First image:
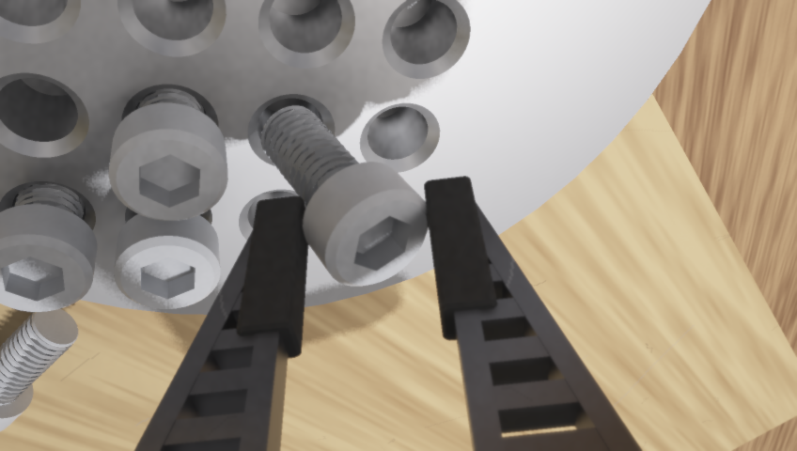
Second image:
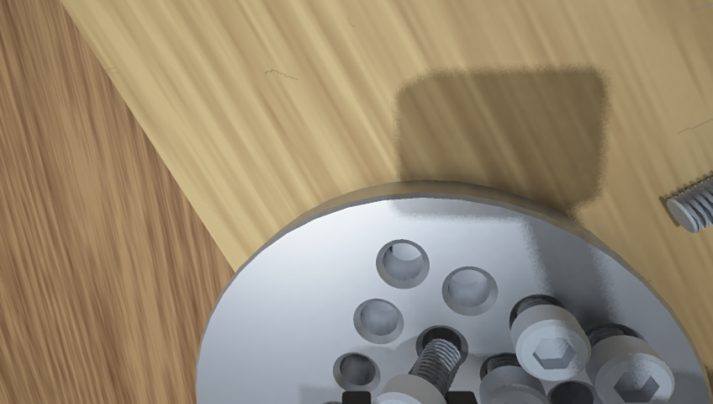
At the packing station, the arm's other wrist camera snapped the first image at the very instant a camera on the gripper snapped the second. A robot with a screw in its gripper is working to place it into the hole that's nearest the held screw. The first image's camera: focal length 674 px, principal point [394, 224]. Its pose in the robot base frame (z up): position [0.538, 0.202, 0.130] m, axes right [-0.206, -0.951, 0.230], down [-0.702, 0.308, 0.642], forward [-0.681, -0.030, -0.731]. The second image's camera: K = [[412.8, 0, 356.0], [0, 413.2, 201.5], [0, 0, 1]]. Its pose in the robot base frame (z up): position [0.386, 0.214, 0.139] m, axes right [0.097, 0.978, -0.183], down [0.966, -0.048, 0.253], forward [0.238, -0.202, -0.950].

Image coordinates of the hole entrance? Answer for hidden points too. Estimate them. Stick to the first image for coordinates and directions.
[291, 132]

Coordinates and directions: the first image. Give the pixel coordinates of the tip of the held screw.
[289, 132]

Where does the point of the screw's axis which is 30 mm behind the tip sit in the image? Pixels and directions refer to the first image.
[365, 223]

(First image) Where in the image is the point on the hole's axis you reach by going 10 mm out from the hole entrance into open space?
[298, 162]

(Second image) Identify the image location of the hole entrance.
[441, 348]

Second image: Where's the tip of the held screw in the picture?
[442, 355]

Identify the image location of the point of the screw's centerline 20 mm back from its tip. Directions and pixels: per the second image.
[422, 392]

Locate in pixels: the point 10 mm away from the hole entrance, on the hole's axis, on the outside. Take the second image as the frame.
[442, 367]

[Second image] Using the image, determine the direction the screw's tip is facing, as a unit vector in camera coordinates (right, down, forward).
[0.46, -0.19, 0.87]

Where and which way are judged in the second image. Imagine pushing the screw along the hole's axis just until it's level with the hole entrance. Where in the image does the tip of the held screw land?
[442, 351]

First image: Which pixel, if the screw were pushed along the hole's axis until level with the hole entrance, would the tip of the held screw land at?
[288, 127]

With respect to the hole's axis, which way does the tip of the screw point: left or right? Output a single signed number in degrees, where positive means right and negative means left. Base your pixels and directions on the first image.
-17

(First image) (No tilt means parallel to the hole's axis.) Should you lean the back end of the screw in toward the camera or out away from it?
toward

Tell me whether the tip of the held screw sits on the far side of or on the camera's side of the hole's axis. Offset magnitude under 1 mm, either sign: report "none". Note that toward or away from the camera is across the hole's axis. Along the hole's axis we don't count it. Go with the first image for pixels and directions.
camera's side

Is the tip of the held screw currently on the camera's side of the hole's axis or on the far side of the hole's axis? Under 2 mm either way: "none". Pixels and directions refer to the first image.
none

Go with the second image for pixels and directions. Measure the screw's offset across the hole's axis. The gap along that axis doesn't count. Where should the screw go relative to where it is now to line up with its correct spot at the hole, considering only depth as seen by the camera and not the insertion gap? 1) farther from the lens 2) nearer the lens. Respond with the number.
2

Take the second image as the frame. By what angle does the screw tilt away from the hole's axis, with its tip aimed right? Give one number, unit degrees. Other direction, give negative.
17

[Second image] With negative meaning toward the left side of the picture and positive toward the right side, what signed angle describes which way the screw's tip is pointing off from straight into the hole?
+17°
